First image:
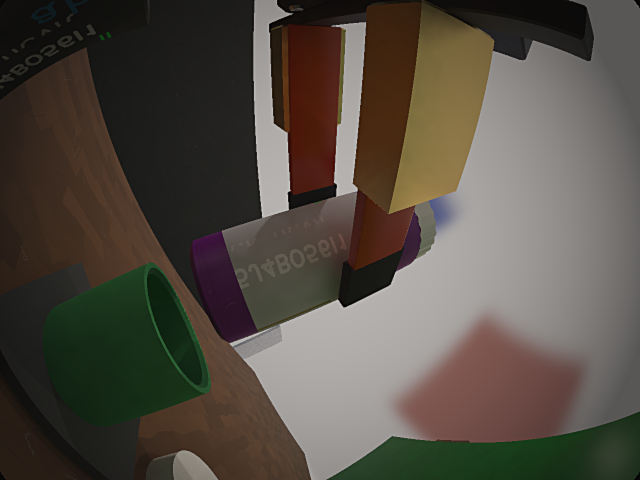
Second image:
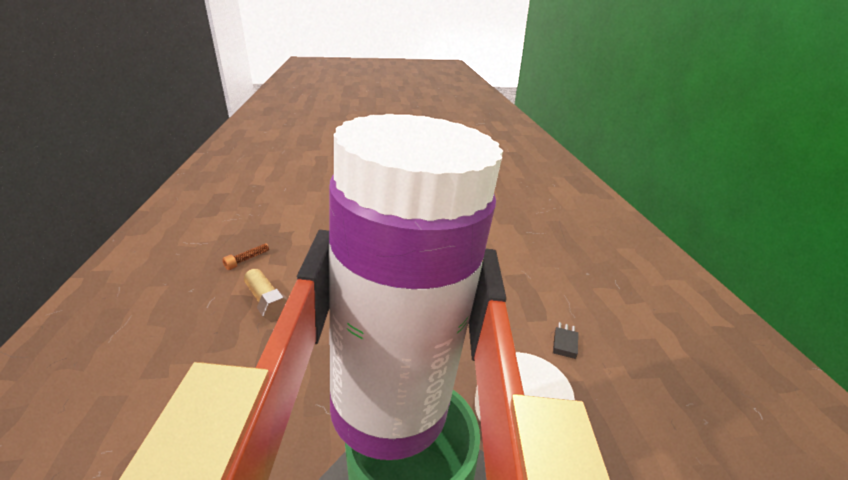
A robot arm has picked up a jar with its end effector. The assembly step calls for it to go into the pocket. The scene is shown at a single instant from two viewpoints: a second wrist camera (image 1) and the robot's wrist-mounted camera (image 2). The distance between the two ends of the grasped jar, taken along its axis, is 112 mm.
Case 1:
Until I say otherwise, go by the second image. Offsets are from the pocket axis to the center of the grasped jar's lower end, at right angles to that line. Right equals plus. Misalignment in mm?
-10.0 mm
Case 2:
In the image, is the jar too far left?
Yes
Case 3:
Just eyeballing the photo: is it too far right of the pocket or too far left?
It's too far left.
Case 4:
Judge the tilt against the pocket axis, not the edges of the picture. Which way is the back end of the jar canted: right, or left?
It's canted right.
